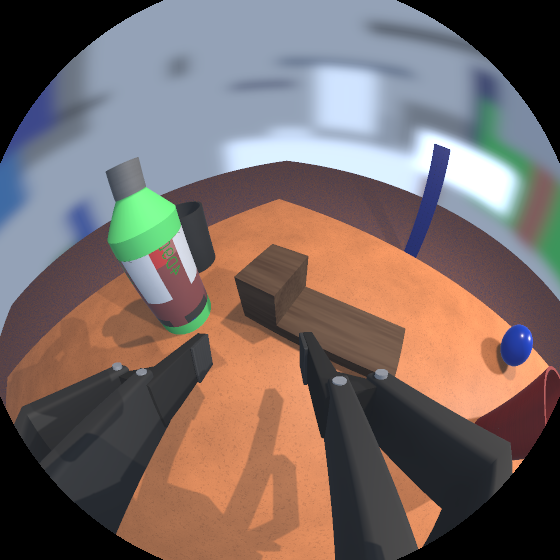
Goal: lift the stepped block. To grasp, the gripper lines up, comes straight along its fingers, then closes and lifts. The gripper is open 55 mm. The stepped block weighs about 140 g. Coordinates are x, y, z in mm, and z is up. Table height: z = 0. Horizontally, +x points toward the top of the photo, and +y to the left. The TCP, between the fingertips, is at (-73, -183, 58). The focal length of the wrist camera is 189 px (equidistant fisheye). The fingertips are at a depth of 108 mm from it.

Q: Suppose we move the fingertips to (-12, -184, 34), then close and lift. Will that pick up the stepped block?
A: No.

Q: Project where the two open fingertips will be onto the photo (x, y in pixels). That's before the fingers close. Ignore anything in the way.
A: (234, 299) and (294, 297)

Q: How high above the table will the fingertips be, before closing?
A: 34 mm
